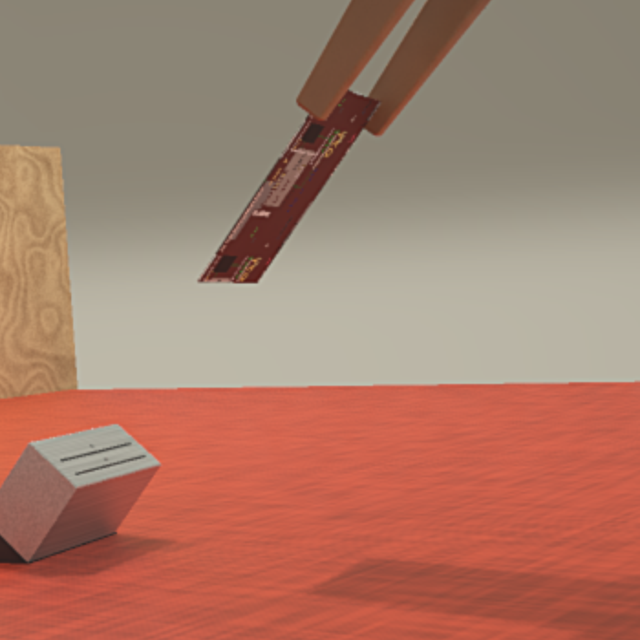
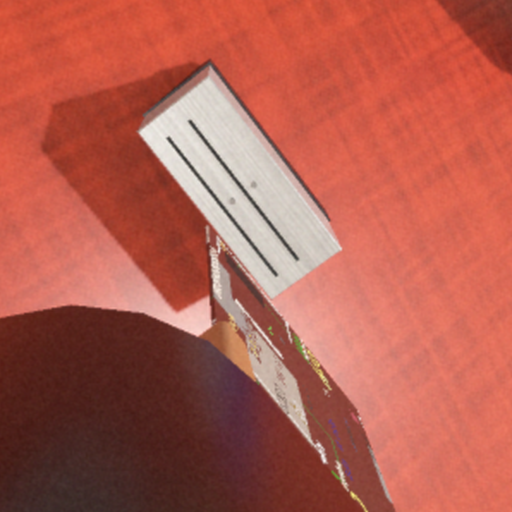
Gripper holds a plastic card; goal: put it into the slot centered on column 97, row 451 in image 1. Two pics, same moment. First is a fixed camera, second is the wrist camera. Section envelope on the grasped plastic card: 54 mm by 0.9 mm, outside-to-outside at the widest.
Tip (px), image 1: [228, 282]
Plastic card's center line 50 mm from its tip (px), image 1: [301, 174]
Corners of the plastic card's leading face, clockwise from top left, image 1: [198, 281], [254, 282], [256, 283], [199, 283]
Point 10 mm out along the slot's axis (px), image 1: [110, 432]
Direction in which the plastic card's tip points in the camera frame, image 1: [-0.53, 0.78, 0.34]
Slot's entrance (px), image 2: [244, 191]
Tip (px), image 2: [283, 320]
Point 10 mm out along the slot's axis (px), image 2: [245, 198]
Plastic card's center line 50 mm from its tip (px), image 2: [311, 428]
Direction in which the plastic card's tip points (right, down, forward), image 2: [0.00, -0.30, 0.96]
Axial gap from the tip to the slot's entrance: 85.7 mm
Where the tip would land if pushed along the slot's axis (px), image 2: [263, 225]
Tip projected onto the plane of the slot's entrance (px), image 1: [115, 450]

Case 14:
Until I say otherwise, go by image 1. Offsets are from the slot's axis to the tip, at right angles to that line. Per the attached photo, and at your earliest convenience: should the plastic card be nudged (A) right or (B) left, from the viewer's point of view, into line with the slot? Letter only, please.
B

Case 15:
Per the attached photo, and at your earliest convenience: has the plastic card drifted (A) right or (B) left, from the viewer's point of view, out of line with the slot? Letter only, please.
A

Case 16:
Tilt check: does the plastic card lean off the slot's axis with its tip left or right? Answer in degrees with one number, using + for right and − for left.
-0.4

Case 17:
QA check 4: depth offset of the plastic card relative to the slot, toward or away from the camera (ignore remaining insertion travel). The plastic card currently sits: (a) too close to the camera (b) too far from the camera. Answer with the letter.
b

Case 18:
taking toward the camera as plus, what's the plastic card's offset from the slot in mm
-10.5 mm

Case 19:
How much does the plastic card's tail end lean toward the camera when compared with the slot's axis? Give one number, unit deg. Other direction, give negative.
-2.0

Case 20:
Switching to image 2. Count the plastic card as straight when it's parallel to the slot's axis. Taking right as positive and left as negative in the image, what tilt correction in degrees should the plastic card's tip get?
1.5°
